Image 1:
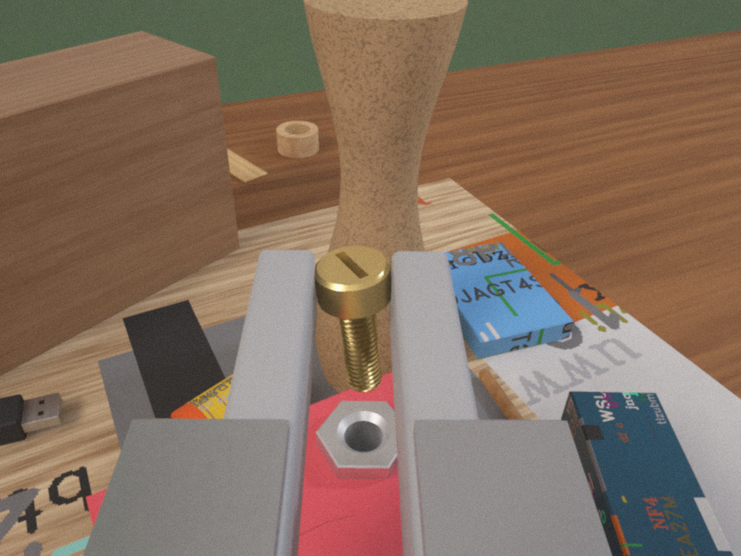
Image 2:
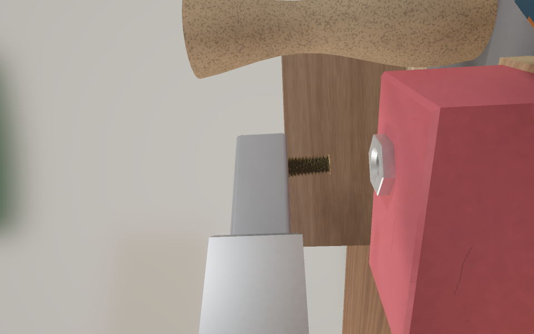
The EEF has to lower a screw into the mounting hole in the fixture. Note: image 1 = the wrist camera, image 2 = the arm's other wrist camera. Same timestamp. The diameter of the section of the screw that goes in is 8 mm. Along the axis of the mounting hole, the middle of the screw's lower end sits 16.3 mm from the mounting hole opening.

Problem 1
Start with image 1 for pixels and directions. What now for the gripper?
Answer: Tilt the screw's rear end 5.6° right, pivoting on its leading end. Shift the screw 1 mm to the near side. Then slide it straight in.
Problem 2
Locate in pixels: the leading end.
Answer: [364, 380]
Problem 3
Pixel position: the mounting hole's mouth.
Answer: [363, 431]
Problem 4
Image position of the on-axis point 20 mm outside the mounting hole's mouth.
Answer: [365, 372]
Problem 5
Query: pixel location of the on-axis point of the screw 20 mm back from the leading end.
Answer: [356, 310]
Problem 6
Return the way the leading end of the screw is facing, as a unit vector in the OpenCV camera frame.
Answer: [0.08, 0.81, 0.58]
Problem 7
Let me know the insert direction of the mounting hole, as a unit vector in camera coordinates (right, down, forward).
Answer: [-0.02, 0.80, 0.60]
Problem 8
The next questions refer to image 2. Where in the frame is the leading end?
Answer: [330, 164]
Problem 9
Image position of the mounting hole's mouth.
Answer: [374, 164]
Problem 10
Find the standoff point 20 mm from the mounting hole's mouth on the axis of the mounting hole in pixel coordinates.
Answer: [320, 166]
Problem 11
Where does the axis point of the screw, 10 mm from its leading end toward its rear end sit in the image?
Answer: [303, 166]
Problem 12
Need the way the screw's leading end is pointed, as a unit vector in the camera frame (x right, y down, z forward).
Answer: [0.98, -0.07, -0.17]
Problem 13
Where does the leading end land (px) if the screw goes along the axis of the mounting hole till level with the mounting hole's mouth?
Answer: [374, 162]
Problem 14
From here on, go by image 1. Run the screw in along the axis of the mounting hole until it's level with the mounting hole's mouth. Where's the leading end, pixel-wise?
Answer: [363, 428]
